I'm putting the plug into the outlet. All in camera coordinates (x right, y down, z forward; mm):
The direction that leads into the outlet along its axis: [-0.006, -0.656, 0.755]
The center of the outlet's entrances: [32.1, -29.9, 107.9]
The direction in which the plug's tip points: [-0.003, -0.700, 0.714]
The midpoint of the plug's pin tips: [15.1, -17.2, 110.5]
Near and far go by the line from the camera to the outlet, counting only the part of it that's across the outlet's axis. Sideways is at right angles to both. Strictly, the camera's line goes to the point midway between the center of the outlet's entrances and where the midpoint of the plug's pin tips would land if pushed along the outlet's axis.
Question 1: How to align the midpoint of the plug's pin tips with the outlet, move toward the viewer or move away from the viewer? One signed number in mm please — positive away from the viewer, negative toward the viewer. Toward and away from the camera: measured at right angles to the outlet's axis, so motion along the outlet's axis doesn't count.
-3
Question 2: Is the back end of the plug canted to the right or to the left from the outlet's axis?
Left
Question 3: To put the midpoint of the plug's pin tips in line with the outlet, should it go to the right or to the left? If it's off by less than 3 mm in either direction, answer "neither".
Right
